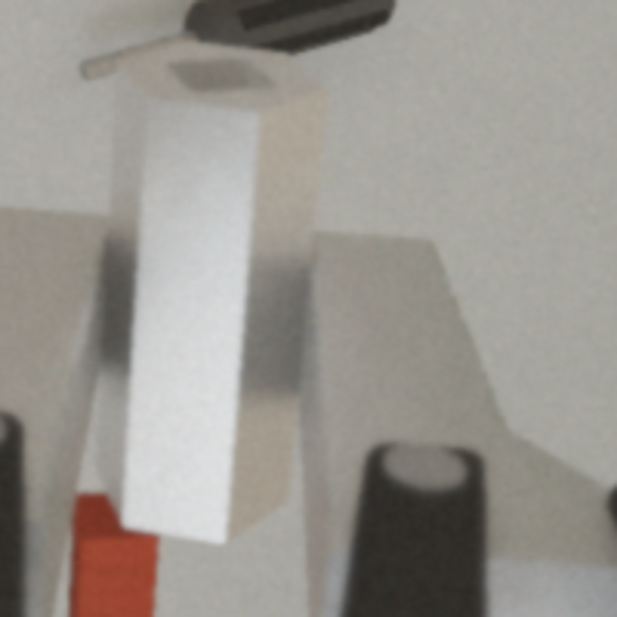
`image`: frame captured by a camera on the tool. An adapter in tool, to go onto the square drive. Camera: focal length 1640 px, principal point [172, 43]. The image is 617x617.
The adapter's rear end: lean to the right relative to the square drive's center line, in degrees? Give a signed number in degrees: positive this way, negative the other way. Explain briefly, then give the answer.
Leading end at [190, 489]
30 mm back along its center line: [216, 140]
If it were straight, that would be at [216, 140]
The difference has a component of 0.0 px to the right
At about 13.46 px/mm, that's 0.0 / 13.46 = 0.0 mm
Its rear end leans asin(0.0 / 30) = 0° that way
Answer: 0
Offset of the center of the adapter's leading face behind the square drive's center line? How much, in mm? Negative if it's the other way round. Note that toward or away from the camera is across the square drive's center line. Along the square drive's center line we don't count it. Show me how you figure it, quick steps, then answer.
Leading end at [190, 489], square drive at [115, 514]
Gap along the axis ≈ 2.2 mm
Pushed straight on, it lands at [189, 512]
Its miss has a component of 6.8 px away from the viewer
Scale that way ≈ 7.28 px/mm
Offset = 6.8 / 7.28 = 0.9 mm
Answer: 0.9
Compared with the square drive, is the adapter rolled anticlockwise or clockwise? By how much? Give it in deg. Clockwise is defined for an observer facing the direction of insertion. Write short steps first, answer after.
Across its leading end, its midline runs from [108, 500] to [270, 478]
Matched to the square drive, that would run from [106, 492] to [273, 485]
So it's rolled about 9° anticlockwise
Answer: Anticlockwise, 9 deg
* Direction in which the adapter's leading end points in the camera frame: [-0.06, 0.95, 0.31]
